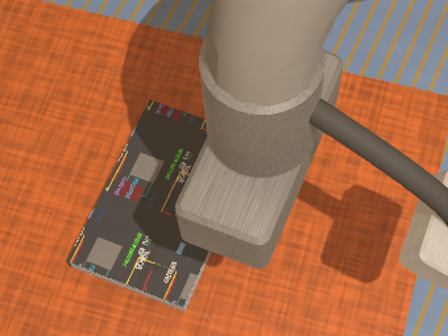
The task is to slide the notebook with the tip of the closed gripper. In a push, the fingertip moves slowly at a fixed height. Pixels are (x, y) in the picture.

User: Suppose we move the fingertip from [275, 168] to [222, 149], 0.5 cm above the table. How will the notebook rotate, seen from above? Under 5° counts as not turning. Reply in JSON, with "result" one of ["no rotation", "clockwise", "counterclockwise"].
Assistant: {"result": "counterclockwise"}
